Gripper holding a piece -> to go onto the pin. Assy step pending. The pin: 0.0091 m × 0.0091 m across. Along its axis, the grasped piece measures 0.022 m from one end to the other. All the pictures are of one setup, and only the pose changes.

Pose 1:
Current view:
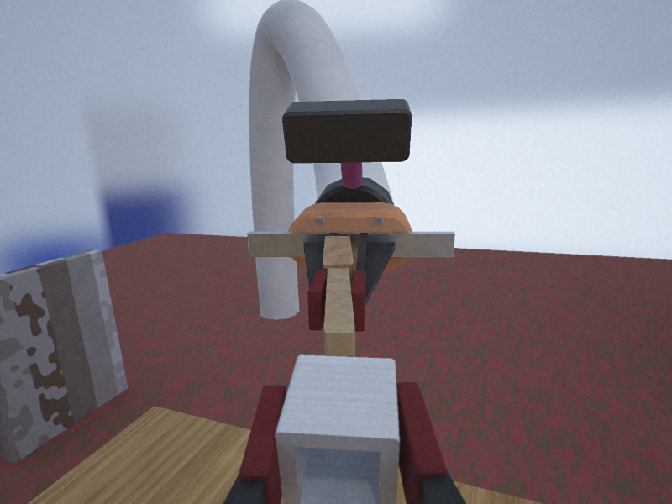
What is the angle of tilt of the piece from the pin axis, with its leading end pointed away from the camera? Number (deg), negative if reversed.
-7
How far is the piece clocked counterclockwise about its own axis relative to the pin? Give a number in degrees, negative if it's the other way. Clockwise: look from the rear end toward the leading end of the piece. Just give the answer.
0
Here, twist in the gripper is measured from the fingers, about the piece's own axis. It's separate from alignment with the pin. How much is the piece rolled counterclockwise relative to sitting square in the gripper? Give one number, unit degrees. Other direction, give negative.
0
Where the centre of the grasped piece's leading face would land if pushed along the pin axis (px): (344, 337)
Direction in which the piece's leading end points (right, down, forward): [0.10, -0.40, 0.91]
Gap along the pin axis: 27.0 mm

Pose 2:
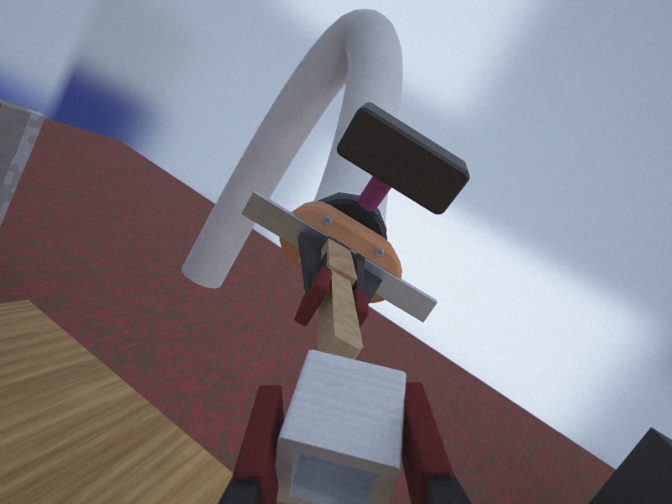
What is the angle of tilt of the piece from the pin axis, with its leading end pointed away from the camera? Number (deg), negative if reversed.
-17
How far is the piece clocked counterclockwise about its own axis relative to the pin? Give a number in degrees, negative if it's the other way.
22
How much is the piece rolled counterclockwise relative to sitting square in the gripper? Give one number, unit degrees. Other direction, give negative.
-9
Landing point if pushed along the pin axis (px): (346, 356)
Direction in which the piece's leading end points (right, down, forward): [0.19, -0.51, 0.84]
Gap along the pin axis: 16.9 mm

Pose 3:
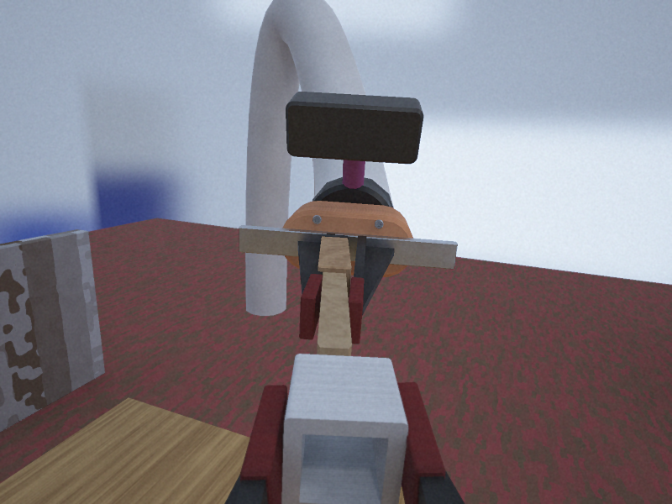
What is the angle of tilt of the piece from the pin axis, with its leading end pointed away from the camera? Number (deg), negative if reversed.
0
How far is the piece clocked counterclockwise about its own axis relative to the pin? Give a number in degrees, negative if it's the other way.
0
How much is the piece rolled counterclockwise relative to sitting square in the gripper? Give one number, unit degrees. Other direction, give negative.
-5
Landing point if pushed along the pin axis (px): (339, 362)
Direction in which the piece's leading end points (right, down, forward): [-0.01, -0.28, 0.96]
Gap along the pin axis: 14.7 mm
